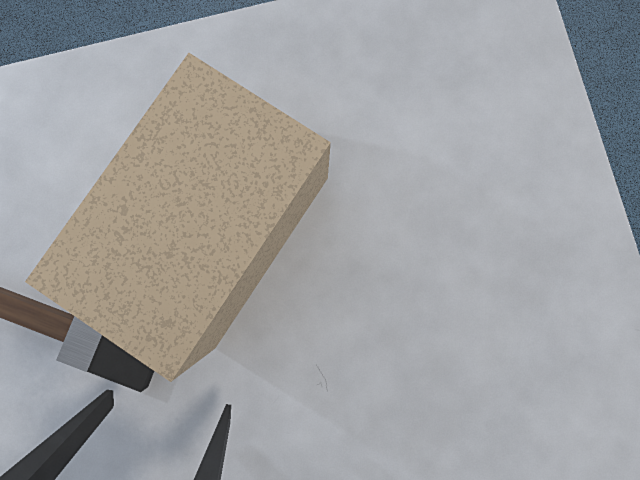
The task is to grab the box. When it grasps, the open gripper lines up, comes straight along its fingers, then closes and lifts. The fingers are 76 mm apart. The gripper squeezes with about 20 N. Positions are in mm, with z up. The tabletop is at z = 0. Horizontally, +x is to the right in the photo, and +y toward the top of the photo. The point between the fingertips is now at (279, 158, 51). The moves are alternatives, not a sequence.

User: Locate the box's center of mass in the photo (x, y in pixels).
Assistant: (203, 220)

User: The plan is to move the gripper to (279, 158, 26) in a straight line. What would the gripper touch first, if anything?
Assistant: Nothing

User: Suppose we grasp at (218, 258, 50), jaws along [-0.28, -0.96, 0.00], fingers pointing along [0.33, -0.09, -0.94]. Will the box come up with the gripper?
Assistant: No
